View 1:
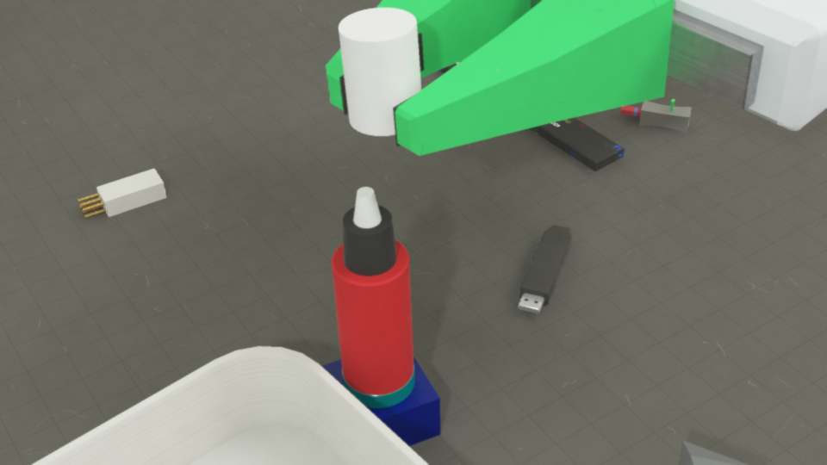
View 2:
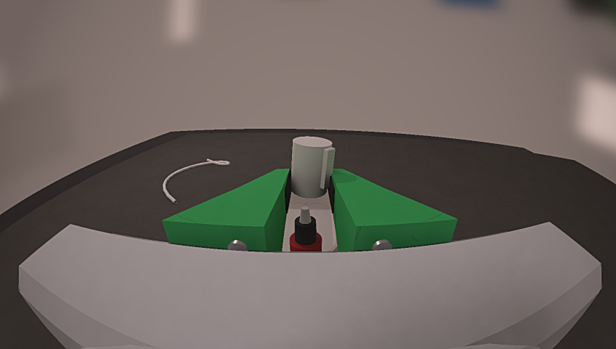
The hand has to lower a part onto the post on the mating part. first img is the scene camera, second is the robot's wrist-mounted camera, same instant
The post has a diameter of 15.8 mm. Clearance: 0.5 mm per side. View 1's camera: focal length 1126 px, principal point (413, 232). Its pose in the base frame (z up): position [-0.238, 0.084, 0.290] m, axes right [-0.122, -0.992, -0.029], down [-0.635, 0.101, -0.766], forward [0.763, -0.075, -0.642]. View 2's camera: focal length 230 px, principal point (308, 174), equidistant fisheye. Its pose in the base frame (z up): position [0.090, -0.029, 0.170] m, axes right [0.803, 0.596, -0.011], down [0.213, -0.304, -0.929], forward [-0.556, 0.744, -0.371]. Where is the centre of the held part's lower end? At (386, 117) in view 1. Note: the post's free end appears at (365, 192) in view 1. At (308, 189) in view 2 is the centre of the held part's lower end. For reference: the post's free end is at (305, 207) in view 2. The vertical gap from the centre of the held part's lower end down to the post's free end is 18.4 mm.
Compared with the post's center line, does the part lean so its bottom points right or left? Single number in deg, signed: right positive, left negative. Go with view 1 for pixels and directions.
2

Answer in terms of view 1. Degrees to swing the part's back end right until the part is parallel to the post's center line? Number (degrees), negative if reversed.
2

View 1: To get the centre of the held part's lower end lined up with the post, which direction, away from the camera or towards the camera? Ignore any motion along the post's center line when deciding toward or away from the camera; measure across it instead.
Towards

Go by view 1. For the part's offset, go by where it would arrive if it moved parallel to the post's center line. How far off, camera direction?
9.2 mm too far from the camera.

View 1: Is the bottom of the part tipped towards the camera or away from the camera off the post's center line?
Towards

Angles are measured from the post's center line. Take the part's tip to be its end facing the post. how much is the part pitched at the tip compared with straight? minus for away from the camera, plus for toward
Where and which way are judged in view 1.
+4°
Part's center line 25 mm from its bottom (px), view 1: (378, 35)
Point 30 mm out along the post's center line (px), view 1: (358, 102)
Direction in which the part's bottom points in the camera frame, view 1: [0.07, 0.81, 0.58]
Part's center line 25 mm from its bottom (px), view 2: (312, 146)
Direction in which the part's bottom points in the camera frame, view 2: [-0.07, 0.92, 0.39]
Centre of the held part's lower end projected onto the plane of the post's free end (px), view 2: (308, 217)
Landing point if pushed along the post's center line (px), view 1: (389, 170)

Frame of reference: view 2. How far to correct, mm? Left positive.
2.3 mm

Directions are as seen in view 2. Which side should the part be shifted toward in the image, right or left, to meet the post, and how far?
Left, 2.3 mm
